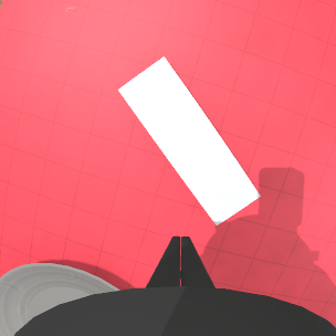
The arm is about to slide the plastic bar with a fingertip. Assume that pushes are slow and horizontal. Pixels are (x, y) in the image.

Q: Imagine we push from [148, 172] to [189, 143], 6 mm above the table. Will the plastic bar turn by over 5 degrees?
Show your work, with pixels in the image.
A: In the image, it goes mostly right.
The center of mass is at [191, 142].
The push's line passes through the center of mass.
Pushing right, through the center of mass, slides it with almost no turn.
Answer: No
